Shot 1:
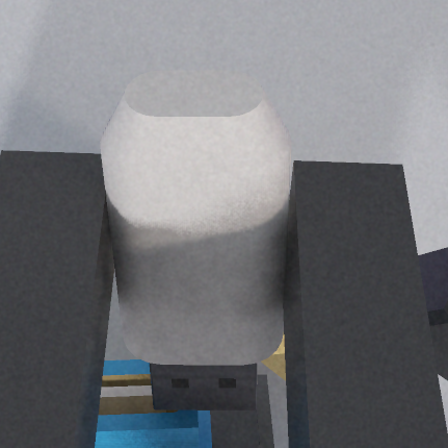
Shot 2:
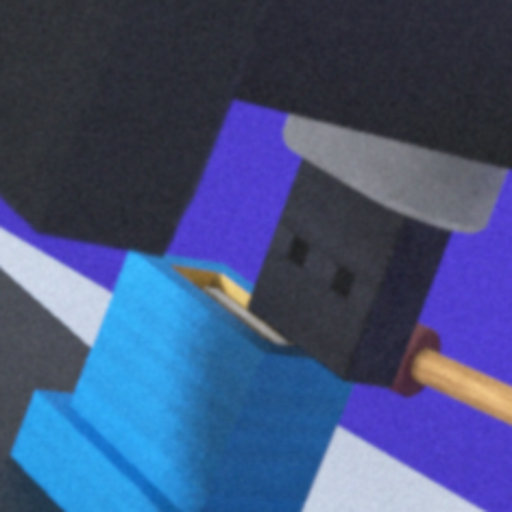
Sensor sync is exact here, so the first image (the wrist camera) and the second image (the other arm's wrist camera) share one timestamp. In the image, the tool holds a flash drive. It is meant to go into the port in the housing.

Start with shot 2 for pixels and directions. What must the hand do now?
Twist the flash drive 4.0° anticlockwise, as seen from its rear end. Shift the flash drive 6 mm to the left and 7 mm further from the camera. Then slide it straight in.
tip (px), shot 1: (205, 394)
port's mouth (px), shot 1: (125, 394)
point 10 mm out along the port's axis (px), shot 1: (122, 344)
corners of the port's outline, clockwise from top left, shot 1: (72, 376), (178, 372), (179, 412), (70, 416)
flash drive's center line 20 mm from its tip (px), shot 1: (201, 287)
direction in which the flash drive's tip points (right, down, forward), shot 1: [0.02, 0.77, 0.64]
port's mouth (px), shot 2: (242, 305)
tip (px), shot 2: (316, 348)
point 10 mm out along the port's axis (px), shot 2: (292, 179)
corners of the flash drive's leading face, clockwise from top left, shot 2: (243, 308), (292, 316), (393, 390), (342, 382)
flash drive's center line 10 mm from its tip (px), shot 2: (367, 213)
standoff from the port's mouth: 1 mm
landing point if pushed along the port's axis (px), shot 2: (309, 364)
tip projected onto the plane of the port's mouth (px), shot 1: (205, 400)
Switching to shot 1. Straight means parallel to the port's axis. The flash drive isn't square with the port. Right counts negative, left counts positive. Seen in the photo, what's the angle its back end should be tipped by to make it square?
-1.8°
